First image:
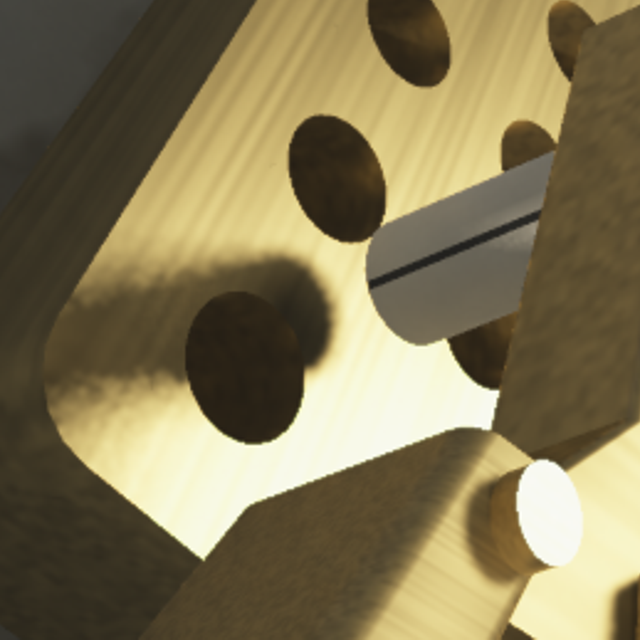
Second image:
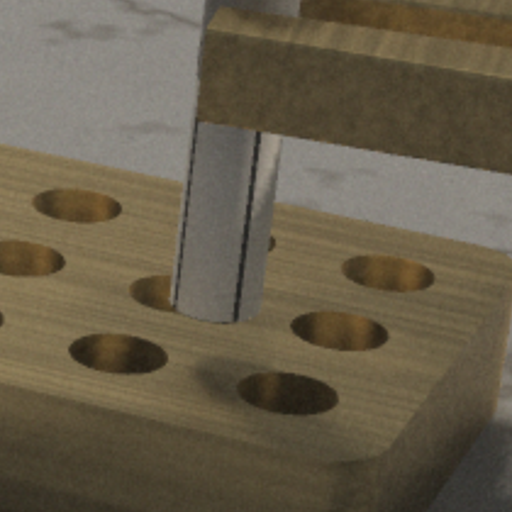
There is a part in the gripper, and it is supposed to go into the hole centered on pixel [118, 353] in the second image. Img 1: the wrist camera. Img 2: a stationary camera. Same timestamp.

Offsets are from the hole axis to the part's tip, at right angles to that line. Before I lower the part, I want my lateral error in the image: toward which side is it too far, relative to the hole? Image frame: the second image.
The right.
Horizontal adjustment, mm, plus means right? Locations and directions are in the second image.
-10.4 mm
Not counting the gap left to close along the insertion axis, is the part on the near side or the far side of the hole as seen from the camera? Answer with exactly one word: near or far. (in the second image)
far
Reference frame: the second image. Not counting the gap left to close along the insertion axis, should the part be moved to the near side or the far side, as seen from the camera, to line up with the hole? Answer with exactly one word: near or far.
near
